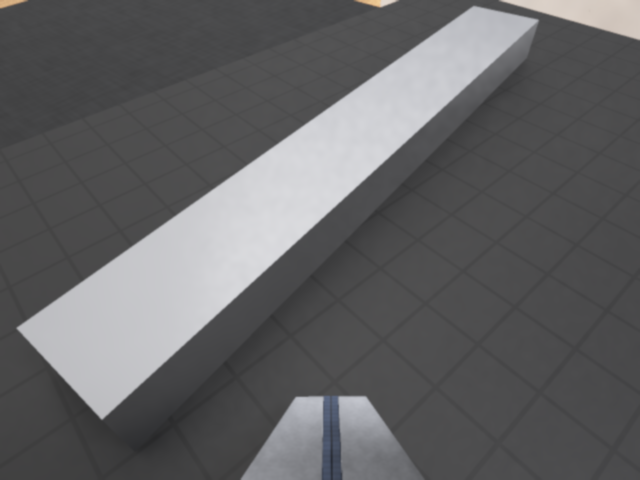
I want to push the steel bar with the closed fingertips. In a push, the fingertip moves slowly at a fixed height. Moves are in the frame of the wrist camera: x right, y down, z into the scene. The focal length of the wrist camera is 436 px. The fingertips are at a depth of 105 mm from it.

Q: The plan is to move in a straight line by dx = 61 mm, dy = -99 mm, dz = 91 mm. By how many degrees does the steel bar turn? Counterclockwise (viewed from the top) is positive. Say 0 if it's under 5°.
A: 0

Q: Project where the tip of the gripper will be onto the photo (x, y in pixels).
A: (460, 109)
